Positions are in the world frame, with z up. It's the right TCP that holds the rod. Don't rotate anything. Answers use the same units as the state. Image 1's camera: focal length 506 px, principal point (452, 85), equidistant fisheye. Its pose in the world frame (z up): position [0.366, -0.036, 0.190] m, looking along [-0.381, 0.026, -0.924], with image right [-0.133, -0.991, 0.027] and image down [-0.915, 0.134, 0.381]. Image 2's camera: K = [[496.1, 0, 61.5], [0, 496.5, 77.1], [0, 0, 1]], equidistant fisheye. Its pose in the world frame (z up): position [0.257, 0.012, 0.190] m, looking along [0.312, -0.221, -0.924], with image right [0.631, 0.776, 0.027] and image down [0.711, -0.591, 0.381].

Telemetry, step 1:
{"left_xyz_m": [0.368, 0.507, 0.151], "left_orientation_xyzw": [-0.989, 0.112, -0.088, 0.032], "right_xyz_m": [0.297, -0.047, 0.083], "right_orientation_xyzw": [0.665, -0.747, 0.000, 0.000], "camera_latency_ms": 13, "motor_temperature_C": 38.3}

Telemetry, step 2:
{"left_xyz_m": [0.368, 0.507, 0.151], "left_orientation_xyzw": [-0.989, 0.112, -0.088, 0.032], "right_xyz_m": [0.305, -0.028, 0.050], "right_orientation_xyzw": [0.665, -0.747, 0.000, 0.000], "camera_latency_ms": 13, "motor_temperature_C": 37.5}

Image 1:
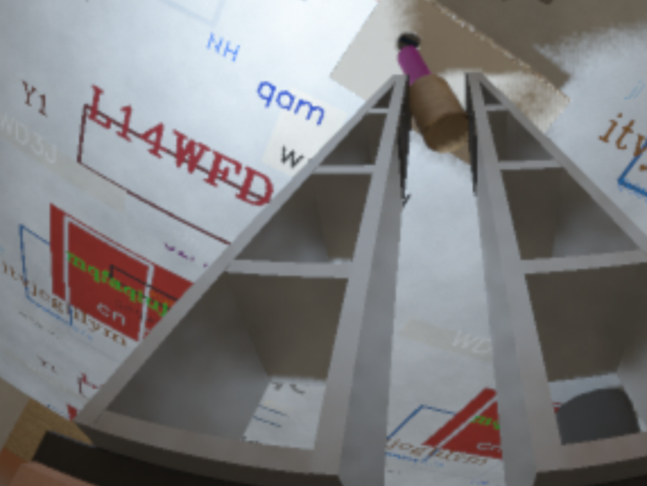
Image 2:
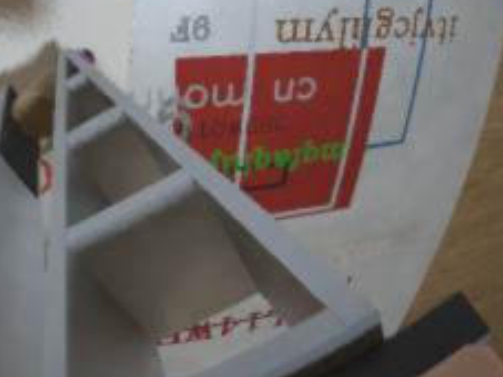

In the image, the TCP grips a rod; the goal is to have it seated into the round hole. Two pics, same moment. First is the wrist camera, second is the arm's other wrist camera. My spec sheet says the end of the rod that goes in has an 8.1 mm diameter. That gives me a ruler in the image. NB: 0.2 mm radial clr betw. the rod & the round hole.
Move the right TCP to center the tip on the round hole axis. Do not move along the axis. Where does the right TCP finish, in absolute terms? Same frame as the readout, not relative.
[0.307, -0.028, 0.050]

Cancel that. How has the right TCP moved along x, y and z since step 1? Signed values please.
[0.008, 0.019, -0.033]
